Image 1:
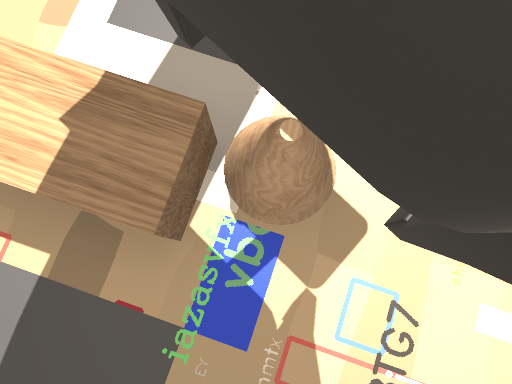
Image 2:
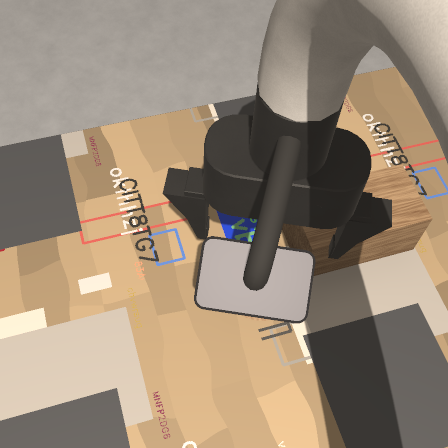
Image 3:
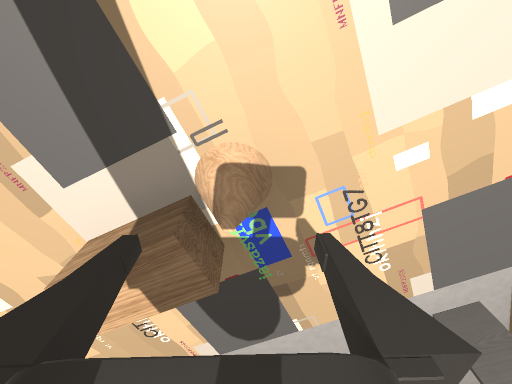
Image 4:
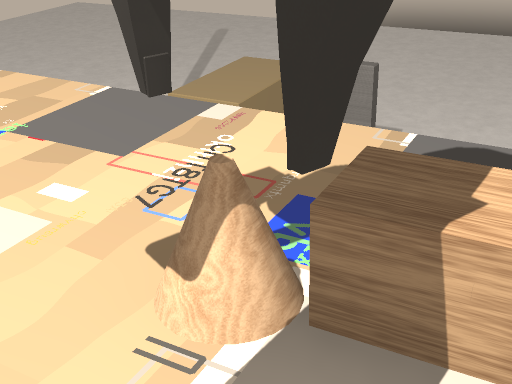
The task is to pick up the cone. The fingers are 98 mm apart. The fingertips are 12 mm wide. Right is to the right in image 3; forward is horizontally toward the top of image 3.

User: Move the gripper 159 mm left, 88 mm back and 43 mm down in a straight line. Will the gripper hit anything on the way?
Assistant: Yes.
